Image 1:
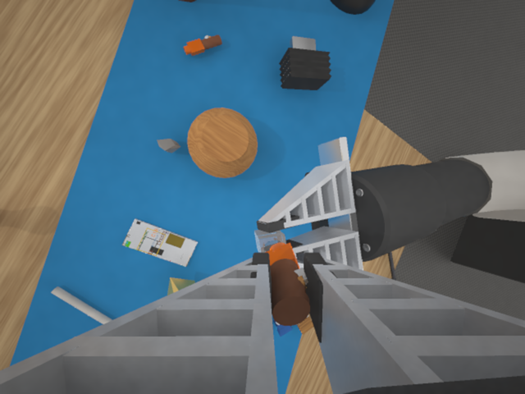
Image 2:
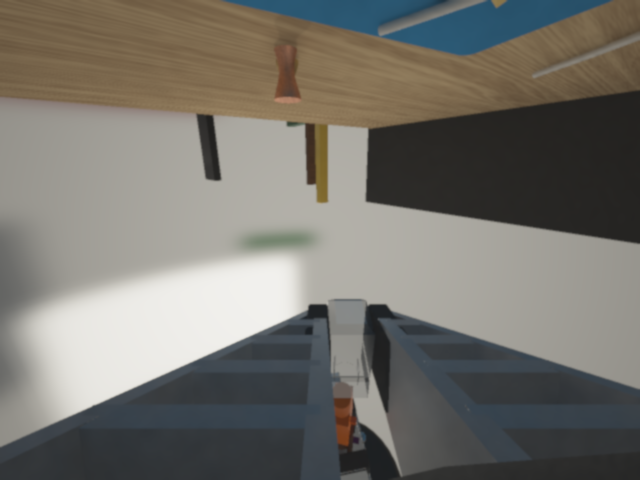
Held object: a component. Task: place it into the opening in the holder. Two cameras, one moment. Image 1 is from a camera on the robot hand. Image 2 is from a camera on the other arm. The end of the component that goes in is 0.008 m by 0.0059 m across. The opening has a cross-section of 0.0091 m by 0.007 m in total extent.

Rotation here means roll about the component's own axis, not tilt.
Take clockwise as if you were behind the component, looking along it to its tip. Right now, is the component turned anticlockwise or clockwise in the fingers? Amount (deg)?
Anticlockwise, 22 degrees

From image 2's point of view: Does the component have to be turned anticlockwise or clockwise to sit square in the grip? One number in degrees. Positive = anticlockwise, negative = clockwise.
22

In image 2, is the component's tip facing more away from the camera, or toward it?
Toward

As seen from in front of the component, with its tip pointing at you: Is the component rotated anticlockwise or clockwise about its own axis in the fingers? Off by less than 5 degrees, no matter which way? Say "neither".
Clockwise

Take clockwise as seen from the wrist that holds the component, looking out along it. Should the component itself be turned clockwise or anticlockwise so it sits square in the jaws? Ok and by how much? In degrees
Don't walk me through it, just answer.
Clockwise, 22 degrees
